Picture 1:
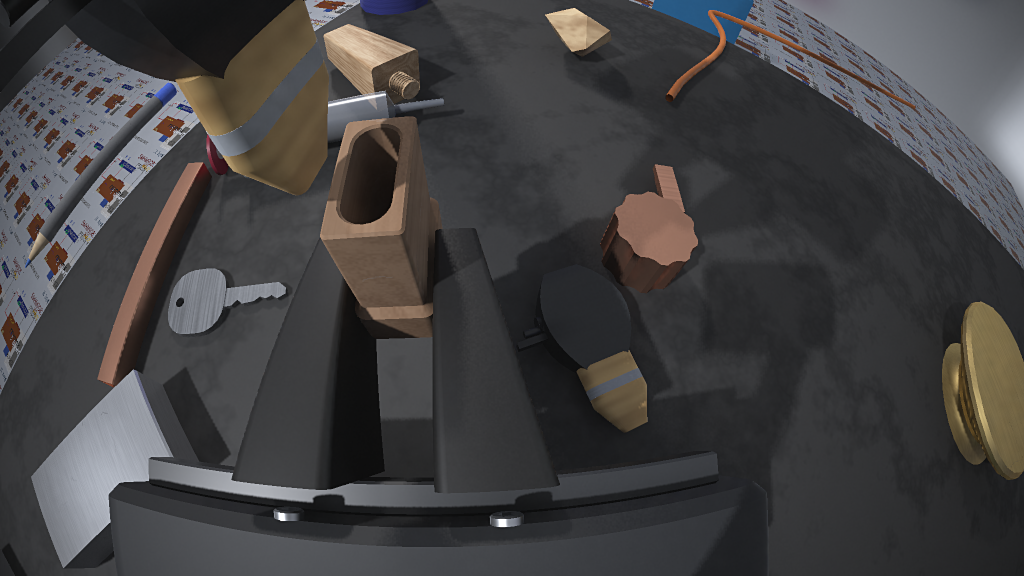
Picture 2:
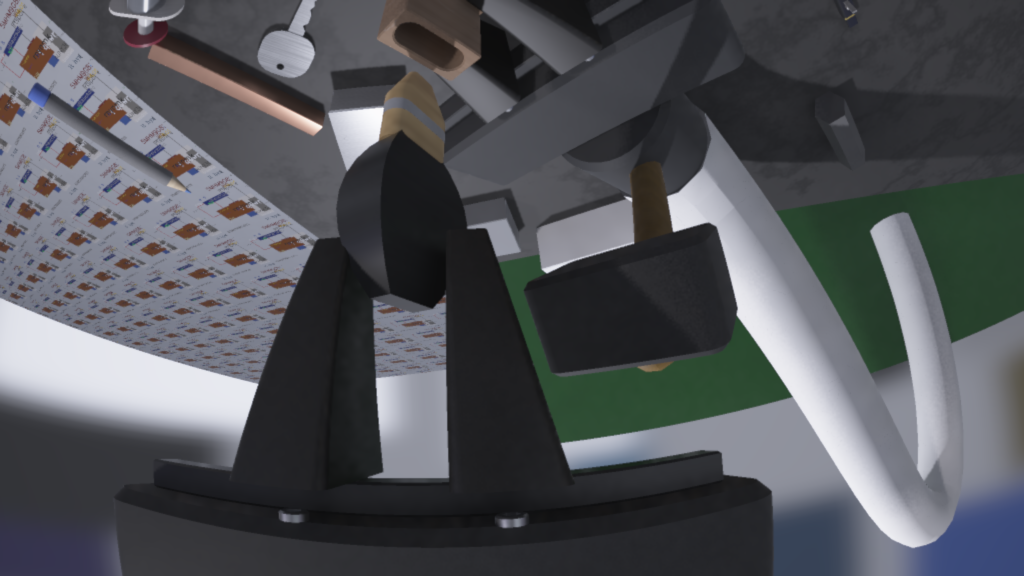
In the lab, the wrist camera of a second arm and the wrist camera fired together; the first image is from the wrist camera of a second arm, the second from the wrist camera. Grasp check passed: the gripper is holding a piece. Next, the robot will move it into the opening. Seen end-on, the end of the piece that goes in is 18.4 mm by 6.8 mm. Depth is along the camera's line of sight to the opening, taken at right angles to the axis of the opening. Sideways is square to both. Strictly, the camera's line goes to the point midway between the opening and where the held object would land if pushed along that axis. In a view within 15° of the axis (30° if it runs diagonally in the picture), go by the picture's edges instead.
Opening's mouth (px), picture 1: (370, 168)
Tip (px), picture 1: (309, 172)
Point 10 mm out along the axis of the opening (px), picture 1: (354, 115)
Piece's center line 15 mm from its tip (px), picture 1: (266, 84)
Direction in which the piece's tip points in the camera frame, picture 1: [0.00, 0.46, 0.89]
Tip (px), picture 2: (420, 81)
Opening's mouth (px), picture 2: (429, 47)
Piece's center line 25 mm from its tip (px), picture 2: (411, 164)
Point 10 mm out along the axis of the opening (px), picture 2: (427, 74)
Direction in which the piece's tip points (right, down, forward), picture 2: [-0.04, -0.95, 0.30]
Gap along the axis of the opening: 3.9 mm
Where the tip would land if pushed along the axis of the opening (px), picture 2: (421, 71)
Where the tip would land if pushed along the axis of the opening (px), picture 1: (317, 190)
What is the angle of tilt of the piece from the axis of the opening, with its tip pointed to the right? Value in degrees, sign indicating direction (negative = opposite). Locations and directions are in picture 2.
1.2
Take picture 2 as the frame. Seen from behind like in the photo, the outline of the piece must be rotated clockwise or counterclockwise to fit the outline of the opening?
counterclockwise
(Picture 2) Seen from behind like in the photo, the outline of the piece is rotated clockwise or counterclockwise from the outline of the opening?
clockwise
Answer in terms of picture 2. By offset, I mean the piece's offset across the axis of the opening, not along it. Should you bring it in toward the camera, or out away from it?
In toward the camera
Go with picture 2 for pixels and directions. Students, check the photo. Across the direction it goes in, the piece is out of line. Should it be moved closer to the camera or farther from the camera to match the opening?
Closer
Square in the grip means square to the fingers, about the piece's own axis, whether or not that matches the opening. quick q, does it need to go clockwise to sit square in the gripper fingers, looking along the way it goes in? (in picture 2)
yes
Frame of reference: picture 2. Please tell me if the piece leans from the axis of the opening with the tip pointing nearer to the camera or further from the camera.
Nearer
